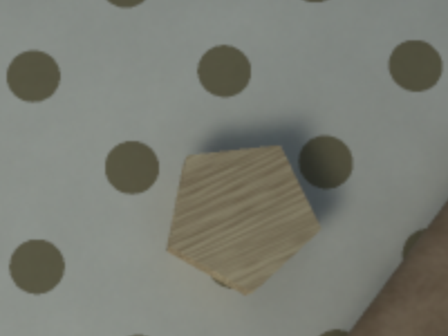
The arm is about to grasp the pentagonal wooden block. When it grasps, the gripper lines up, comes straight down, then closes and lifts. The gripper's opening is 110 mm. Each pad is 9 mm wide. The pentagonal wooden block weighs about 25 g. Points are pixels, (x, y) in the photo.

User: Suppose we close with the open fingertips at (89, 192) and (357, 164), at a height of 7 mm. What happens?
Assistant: It's held firmly, and lifts cleanly.
